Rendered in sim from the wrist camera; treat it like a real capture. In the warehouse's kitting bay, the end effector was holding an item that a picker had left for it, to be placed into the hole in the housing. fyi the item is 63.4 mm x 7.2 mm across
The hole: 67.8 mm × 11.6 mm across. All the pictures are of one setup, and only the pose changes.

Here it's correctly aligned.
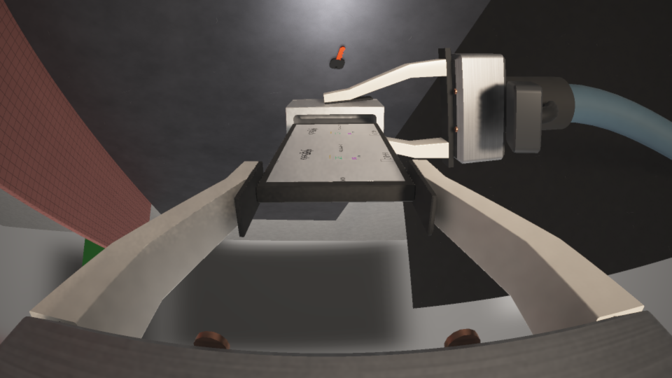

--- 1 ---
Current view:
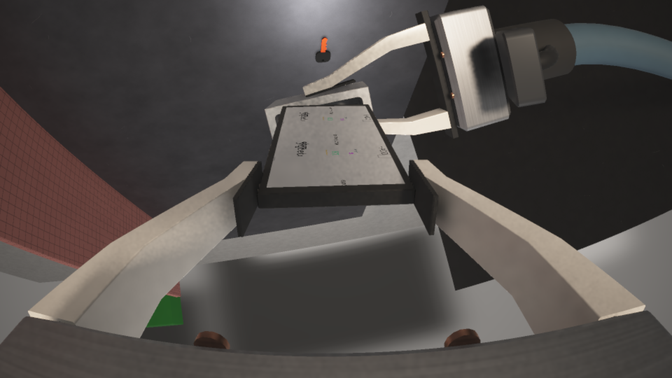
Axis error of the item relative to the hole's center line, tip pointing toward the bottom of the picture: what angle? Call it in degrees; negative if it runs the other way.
-7
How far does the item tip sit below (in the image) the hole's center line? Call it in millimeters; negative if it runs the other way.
-4
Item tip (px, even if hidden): x=325, y=109
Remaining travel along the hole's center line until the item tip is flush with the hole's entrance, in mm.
Can't tell exactly from nearly end-on: probably 0 to 17 mm. A side view would settle it.

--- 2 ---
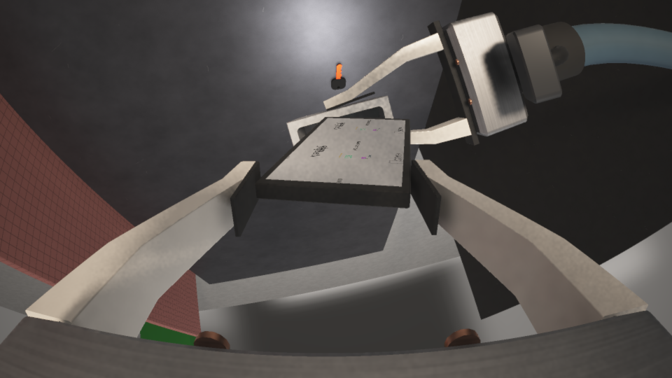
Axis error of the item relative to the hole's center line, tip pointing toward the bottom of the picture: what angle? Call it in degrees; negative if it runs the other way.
-9
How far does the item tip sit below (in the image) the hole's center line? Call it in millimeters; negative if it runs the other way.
-2
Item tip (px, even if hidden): x=366, y=122
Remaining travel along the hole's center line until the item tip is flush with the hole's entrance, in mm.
Can't tell exactly from nearly end-on: probably 0 to 19 mm. A side view would settle it.

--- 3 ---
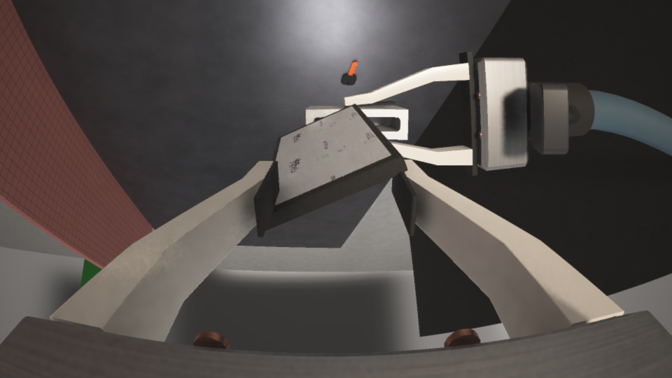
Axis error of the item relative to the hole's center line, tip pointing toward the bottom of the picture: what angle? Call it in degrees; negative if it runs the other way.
-6
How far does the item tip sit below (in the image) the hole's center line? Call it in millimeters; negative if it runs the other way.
-1
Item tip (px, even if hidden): x=318, y=124
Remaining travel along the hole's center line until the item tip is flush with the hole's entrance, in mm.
Can't tell exactly from nearly end-on: probably 0 to 22 mm. A side view would settle it.
